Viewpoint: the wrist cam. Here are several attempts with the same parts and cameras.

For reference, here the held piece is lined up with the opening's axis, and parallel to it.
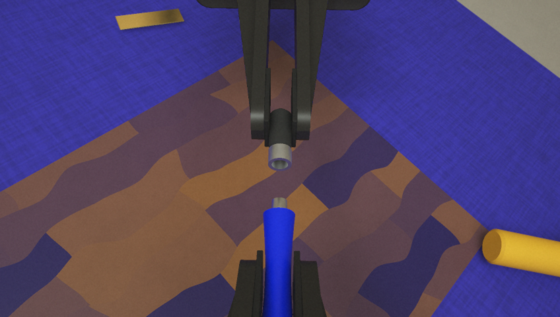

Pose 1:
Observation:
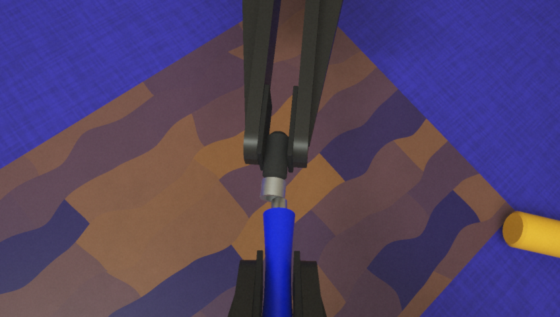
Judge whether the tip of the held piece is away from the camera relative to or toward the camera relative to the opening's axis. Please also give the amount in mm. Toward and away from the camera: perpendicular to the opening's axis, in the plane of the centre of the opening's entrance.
toward, 0.2 mm
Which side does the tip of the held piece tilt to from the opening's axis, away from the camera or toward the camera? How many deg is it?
away, 12°
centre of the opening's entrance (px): (272, 198)
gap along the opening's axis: 0.7 mm

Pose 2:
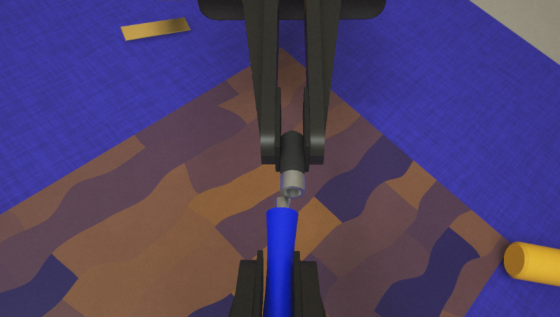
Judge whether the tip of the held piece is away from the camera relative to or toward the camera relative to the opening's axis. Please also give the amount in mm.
away, 2.5 mm
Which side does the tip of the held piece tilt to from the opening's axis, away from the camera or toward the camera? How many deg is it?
toward, 2°
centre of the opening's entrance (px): (292, 192)
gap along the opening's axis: 1.3 mm

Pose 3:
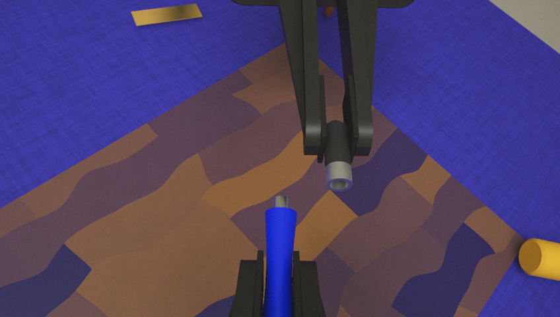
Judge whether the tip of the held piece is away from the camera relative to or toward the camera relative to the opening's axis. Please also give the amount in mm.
away, 7.1 mm
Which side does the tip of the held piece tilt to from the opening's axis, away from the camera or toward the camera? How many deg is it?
toward, 3°
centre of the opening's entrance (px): (339, 185)
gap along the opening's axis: 0.9 mm

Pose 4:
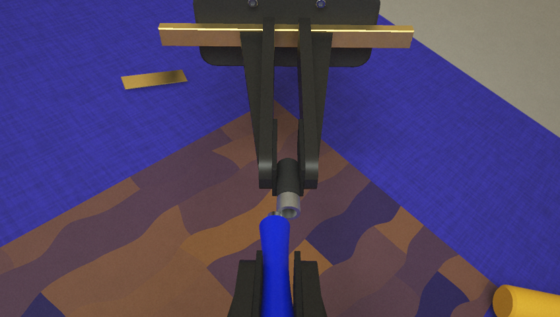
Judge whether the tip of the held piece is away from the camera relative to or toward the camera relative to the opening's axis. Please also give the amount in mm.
away, 1.1 mm
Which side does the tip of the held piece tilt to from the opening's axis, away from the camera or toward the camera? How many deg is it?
away, 15°
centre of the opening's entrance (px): (288, 213)
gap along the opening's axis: 0.8 mm

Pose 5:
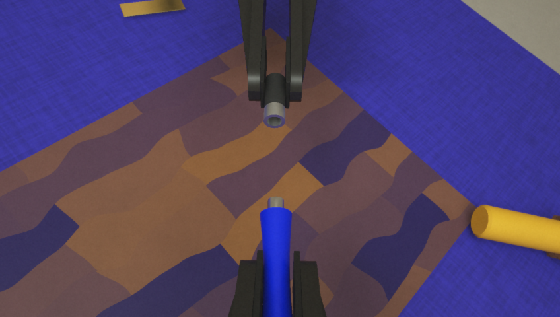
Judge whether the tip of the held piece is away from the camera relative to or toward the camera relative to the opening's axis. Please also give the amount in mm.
toward, 3.7 mm
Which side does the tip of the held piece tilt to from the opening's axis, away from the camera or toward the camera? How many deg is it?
toward, 2°
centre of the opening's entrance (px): (274, 121)
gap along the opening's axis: 37.2 mm

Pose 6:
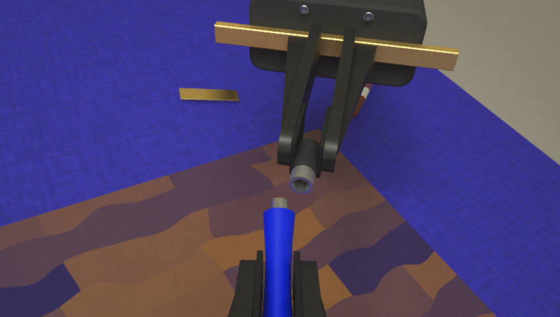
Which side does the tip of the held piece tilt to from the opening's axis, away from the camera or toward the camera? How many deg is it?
toward, 14°
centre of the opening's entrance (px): (300, 185)
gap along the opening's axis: 9.4 mm

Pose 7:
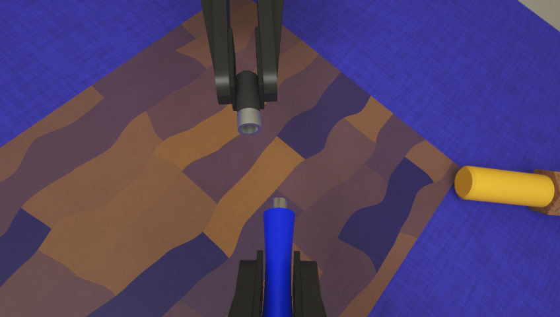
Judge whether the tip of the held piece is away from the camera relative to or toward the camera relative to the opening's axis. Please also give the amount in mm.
away, 5.2 mm
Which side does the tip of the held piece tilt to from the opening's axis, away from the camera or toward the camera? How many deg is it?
away, 7°
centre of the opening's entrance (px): (249, 129)
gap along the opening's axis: 25.8 mm
